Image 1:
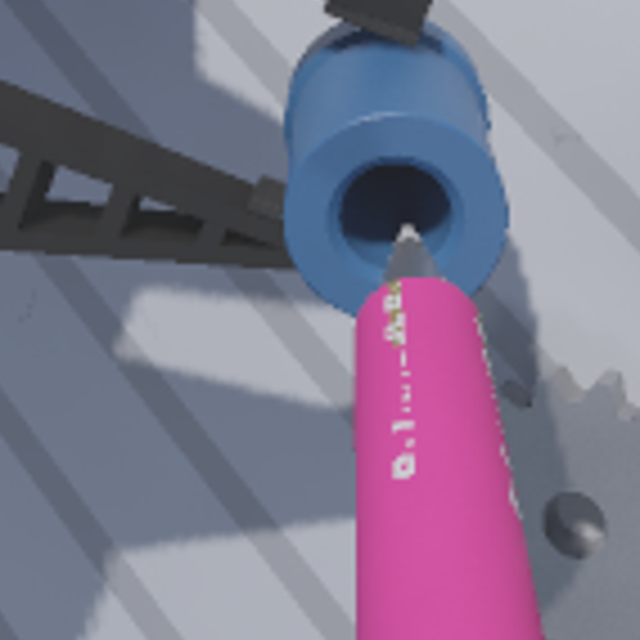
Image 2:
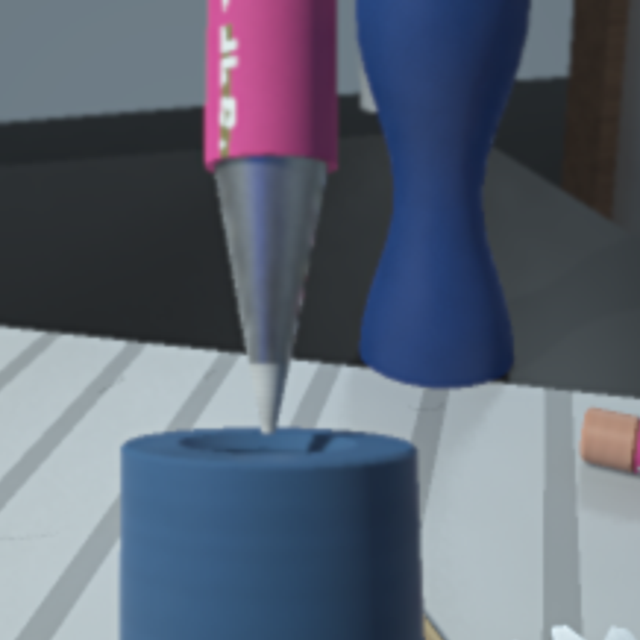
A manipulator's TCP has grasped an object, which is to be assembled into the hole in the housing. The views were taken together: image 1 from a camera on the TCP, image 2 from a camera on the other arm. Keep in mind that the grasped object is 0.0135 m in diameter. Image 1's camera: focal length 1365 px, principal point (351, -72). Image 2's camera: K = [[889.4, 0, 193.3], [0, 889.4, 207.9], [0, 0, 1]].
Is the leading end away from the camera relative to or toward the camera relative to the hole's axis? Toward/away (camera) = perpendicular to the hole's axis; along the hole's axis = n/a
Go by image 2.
Away
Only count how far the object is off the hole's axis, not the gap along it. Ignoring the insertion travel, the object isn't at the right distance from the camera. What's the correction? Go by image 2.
Bring it closer to the camera.
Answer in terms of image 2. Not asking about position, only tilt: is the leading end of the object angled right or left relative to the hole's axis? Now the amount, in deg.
1.4° left
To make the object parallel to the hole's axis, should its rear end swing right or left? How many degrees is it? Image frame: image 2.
1.4° left
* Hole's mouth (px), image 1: (396, 221)
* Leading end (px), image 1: (407, 230)
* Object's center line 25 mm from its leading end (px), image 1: (417, 329)
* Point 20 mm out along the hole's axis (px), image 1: (402, 292)
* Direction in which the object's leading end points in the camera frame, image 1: [0.00, -0.20, 0.98]
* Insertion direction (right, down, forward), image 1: [0.00, -0.18, 0.98]
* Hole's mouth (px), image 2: (266, 441)
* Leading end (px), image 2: (268, 432)
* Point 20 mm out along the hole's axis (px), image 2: (263, 234)
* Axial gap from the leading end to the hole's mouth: 0.07 cm
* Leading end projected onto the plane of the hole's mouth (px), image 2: (269, 439)
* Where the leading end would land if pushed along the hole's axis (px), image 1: (407, 227)
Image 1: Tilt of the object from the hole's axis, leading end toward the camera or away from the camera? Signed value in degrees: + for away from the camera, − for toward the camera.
-1.5
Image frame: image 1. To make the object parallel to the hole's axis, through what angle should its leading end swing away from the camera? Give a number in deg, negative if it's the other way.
1.5
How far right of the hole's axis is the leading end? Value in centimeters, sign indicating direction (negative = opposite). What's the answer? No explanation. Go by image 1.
0.13
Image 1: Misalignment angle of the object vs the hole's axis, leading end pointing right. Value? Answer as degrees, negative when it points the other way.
0.2
